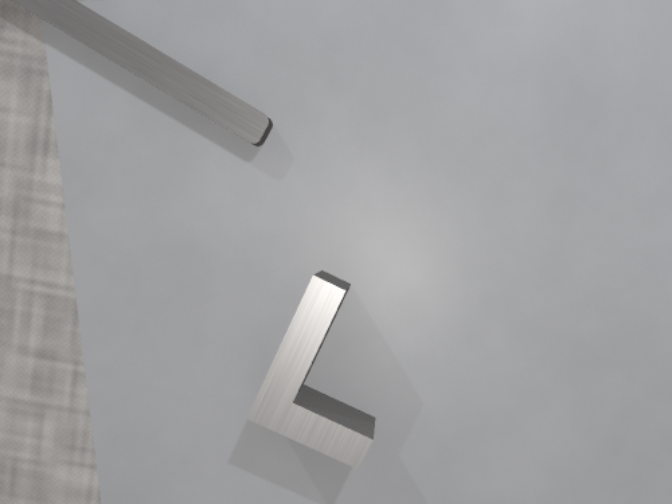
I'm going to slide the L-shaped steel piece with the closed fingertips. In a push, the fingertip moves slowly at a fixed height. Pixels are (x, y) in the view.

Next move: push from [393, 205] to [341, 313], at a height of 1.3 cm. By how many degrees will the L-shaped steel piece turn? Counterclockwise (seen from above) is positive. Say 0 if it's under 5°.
0
